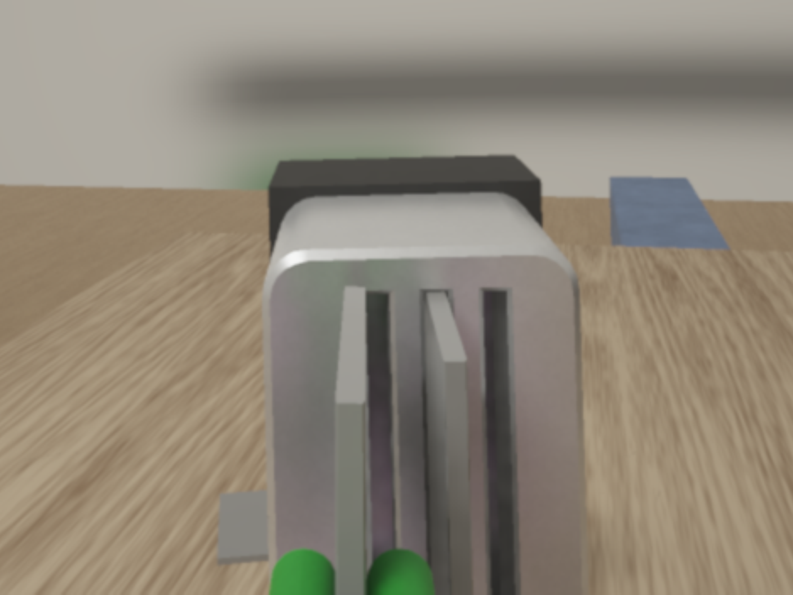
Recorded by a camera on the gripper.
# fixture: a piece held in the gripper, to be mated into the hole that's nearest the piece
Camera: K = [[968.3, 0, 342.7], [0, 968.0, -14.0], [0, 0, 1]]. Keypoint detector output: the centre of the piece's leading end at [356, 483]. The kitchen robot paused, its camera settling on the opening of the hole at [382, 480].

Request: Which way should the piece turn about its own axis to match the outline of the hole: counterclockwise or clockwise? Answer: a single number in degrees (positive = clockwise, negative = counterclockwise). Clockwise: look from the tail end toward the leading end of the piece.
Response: -1
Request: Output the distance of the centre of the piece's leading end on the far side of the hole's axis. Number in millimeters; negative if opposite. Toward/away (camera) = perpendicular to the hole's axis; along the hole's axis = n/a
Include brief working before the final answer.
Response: Leading end at [356, 483], hole at [382, 480]
Gap along the axis ≈ 8.5 mm
Pushed straight in, it lands at [355, 454]
Its miss has a component of 27.6 px closer to the camera
Scale that way ≈ 6.83 px/mm
Offset = 27.6 / 6.83 = 4.0 mm
So: -4.0
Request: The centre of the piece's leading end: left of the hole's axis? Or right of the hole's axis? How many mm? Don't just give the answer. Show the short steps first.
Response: Leading end at [356, 483], hole at [382, 480]
Gap along the axis ≈ 8.5 mm
Pushed straight in, it lands at [355, 454]
Its miss has a component of 25.8 px left
Scale that way ≈ 6.8 px/mm
Offset = 25.8 / 6.8 = 3.8 mm
So: 3.8 mm left
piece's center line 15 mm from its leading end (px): [354, 540]
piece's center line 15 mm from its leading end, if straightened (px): [356, 544]
